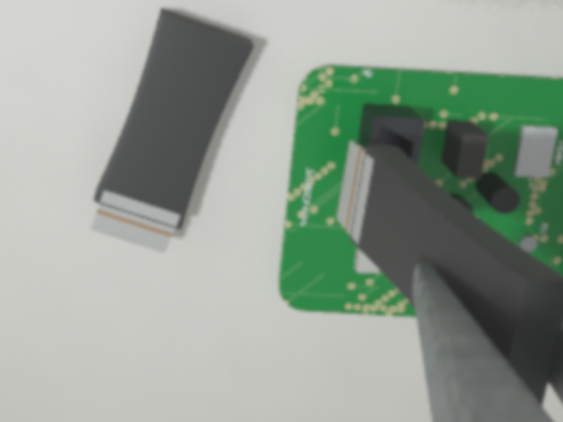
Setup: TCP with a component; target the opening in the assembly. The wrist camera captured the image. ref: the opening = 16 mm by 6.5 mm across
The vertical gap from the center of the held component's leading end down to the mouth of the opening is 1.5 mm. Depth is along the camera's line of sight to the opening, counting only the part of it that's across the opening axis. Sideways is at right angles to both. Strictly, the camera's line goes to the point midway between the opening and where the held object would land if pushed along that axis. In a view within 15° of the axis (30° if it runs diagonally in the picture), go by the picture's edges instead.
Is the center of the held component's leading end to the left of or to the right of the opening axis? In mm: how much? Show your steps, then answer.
Tip at (358,179), opening at (392,165)
Gap along the axis ≈ 1.5 mm
Pushed straight in, it lands at (356,175)
Its miss has a component of 36.0 px left
Scale that way ≈ 5.4 px/mm
Offset = 36.0 / 5.4 = 6.7 mm
Answer: left, 6.7 mm

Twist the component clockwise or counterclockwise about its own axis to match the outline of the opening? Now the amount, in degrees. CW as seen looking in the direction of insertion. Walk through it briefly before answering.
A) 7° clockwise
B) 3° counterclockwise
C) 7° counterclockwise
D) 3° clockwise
Across its tip, its midline runs from (352,215) to (364,143)
Matched to the opening, that would run from (354,215) to (362,143)
So it's rolled about 3° clockwise
Answer: B

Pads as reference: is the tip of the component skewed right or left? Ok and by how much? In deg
left, 11°

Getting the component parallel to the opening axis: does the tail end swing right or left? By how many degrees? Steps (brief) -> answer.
Tip at (358,179)
30 mm back along its center line: (454,273)
If it were straight, that would be at (416,277)
The difference has a component of 33.7 px right
At about 7.18 px/mm, that's 33.7 / 7.18 = 4.7 mm
Its tail end leans asin(4.7 / 30) = 9° that way, so its tip points left
Answer: left, 9°
